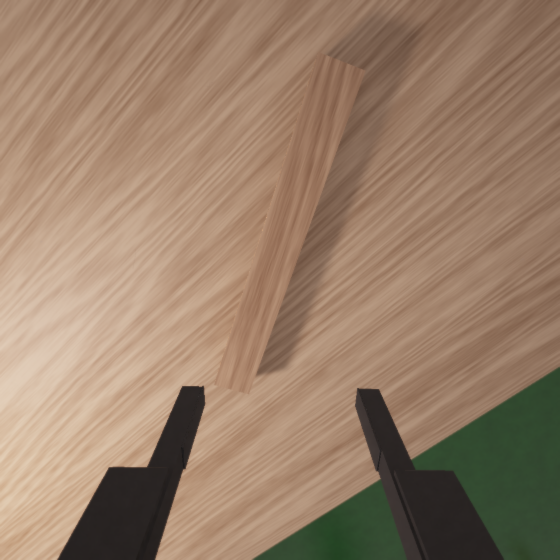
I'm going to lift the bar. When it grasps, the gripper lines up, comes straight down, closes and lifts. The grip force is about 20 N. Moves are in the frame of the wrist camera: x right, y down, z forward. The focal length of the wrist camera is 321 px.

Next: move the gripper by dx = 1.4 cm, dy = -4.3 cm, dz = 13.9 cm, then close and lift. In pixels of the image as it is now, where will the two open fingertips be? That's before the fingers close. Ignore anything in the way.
(257, 290) and (334, 291)

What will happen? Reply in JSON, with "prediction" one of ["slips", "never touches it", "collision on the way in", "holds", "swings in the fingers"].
{"prediction": "collision on the way in"}

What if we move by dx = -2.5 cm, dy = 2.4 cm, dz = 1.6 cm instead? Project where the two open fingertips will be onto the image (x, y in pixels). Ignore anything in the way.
(161, 430) and (297, 432)

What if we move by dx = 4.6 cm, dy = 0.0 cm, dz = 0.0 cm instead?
(307, 394) and (457, 396)

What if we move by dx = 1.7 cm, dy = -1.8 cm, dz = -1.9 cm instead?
(237, 366) and (411, 368)

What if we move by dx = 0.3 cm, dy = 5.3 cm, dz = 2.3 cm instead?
(221, 480) and (351, 481)

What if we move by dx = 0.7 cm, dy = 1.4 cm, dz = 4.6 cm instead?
(234, 391) and (348, 392)

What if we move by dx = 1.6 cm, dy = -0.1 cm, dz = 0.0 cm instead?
(239, 393) and (390, 395)

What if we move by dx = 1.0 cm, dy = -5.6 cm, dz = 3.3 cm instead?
(236, 272) and (359, 274)
